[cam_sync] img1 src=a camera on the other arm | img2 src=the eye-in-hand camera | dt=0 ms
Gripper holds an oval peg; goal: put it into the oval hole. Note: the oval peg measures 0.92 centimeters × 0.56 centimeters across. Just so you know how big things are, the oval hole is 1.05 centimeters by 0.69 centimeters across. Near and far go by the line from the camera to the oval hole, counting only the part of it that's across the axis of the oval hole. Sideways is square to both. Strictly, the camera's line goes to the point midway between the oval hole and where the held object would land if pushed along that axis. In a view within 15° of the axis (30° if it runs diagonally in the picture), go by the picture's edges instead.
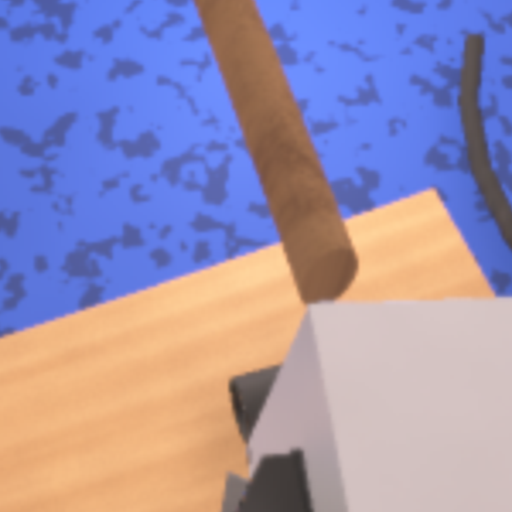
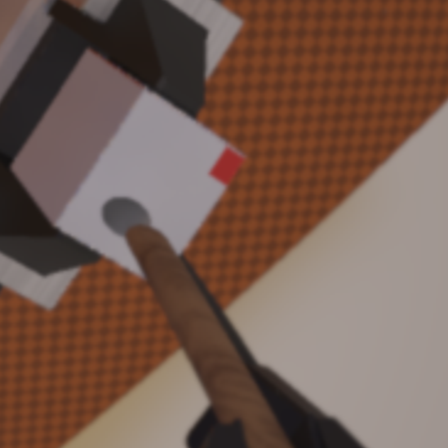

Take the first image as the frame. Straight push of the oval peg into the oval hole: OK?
No. Tilt the oval peg's rear end 6.2° right, pivoting on its tip. Then slide it straight in.
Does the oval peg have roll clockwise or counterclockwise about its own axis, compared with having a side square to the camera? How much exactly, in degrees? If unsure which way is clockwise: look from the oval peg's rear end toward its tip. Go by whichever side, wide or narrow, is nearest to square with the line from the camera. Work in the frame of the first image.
Counterclockwise, 25.5°
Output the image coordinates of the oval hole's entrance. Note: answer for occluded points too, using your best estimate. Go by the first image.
(353, 384)
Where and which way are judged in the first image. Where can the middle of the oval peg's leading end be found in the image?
(328, 278)
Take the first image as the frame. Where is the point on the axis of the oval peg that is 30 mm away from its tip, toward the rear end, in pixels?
(244, 54)
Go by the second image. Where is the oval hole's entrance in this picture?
(126, 217)
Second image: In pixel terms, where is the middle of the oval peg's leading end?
(148, 243)
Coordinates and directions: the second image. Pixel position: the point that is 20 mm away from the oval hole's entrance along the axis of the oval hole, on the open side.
(168, 263)
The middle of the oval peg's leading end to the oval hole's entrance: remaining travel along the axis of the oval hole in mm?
12 mm
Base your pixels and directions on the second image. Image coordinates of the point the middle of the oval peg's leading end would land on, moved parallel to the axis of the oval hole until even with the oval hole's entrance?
(125, 217)
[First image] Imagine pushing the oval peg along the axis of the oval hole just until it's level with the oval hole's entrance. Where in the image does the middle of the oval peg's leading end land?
(351, 385)
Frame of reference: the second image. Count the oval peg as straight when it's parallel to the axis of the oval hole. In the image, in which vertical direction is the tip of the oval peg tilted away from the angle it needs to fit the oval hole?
Up
